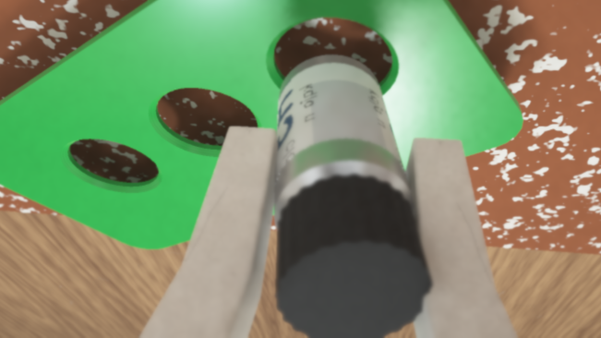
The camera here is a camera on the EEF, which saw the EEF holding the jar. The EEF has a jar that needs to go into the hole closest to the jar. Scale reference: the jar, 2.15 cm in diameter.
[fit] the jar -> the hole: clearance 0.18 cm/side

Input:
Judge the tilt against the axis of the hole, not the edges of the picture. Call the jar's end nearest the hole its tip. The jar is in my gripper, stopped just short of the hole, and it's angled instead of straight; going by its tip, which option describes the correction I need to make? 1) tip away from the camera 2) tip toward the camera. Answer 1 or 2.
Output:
2
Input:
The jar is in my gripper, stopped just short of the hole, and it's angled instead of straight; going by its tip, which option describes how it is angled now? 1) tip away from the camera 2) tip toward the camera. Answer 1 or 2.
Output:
1
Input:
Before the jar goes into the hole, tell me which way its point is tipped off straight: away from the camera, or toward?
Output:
Away
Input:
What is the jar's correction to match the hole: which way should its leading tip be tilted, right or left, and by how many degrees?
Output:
Right, 6 degrees
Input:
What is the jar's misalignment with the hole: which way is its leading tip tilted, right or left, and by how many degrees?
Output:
Left, 6 degrees
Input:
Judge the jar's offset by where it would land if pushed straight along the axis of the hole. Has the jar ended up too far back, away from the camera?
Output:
Yes
